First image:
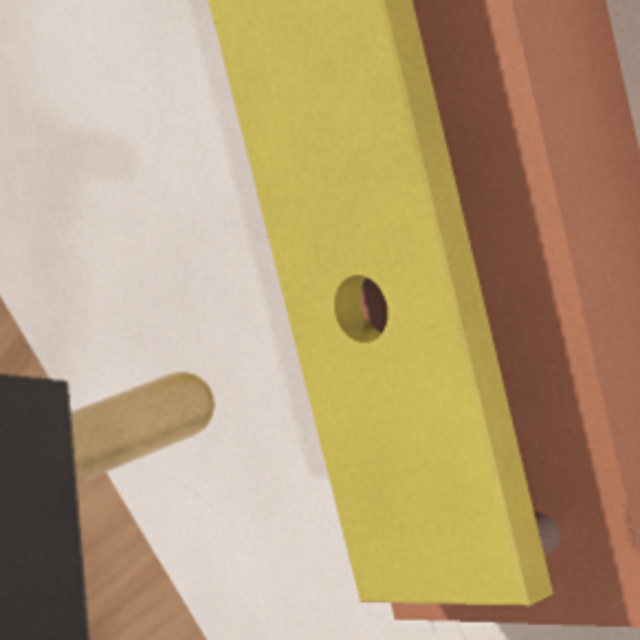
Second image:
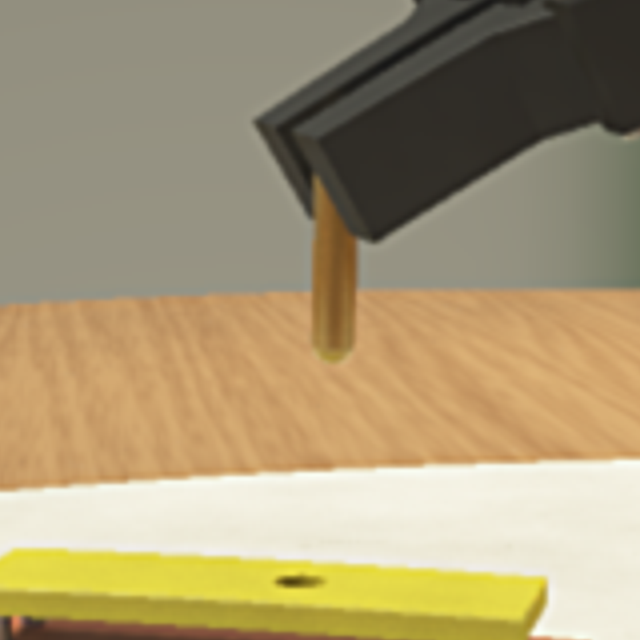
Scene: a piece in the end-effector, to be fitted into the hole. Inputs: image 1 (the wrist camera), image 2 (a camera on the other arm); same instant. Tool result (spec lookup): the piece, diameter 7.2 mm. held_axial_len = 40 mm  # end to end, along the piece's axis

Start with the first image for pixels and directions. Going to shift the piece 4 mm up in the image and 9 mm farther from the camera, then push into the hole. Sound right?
Not yet. Swing the piece's back end 3° up in the image and 5° closer to the camera, pivoting on its tip. Then make that move, and push it straight in.
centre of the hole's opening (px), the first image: (360, 309)
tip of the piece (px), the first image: (206, 395)
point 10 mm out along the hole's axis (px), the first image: (302, 327)
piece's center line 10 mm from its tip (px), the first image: (131, 424)
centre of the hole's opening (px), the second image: (300, 581)
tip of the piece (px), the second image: (332, 363)
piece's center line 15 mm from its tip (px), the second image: (334, 273)
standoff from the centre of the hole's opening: 35 mm
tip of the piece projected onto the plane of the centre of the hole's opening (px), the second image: (334, 569)
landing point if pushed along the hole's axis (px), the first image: (424, 323)
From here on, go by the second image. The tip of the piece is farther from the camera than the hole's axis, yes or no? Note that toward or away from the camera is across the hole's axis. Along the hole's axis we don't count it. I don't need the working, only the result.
yes
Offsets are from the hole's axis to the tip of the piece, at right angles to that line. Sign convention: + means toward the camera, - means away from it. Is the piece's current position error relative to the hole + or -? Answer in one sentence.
The error is -.
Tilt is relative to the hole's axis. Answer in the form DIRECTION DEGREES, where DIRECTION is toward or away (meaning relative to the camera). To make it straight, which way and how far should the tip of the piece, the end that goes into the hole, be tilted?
toward 5
